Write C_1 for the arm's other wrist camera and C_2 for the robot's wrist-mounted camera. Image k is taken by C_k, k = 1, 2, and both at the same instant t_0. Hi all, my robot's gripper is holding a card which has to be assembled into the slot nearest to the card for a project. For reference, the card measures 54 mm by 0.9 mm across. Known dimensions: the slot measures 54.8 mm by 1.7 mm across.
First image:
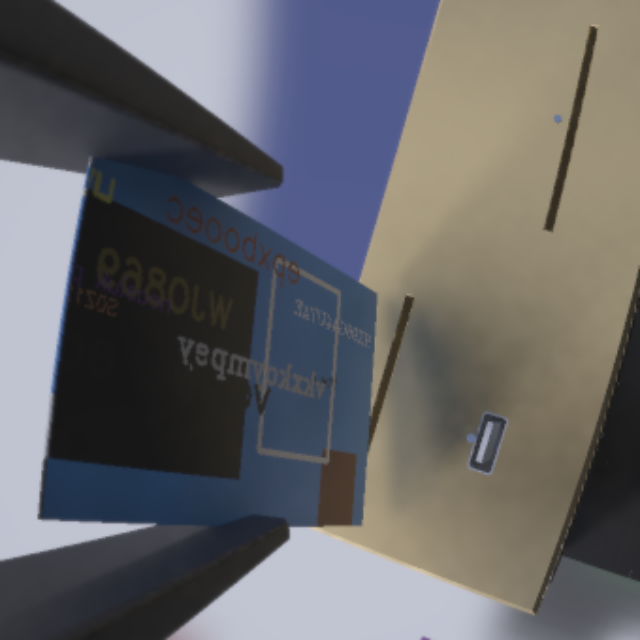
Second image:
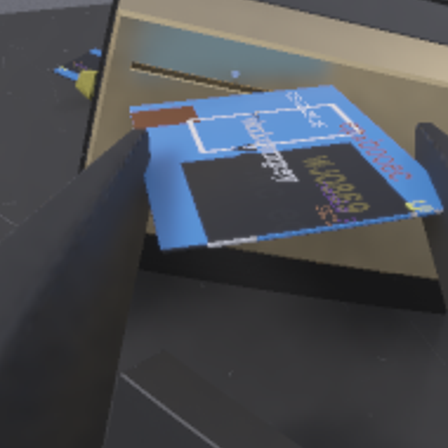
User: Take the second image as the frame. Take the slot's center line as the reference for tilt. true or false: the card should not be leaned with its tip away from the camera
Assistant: true
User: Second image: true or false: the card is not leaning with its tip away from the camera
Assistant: false
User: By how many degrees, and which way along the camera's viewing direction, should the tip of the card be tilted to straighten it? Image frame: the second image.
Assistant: 8° toward the camera
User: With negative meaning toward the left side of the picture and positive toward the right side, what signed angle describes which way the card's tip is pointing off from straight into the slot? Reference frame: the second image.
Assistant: -8°
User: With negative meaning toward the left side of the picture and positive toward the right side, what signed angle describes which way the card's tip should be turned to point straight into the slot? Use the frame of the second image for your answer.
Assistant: +8°
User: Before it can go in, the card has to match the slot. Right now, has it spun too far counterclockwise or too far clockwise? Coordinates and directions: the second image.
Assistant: counterclockwise
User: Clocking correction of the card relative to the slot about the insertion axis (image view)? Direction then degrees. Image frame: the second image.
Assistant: CW 17 deg
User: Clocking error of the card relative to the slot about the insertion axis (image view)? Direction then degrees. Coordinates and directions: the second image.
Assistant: CCW 17 deg
